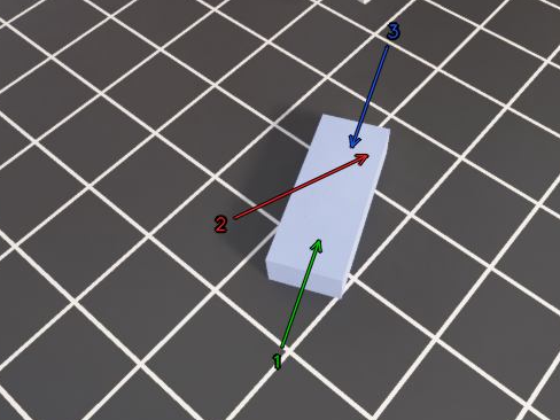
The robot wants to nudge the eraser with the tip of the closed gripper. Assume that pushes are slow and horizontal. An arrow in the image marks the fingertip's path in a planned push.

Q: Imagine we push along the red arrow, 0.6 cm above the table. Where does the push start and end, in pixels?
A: From (235, 217) to (366, 155)

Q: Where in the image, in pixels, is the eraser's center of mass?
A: (331, 201)

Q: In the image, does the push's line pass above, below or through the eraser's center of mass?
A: Above it

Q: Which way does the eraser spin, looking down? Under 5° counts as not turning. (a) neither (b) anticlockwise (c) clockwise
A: c
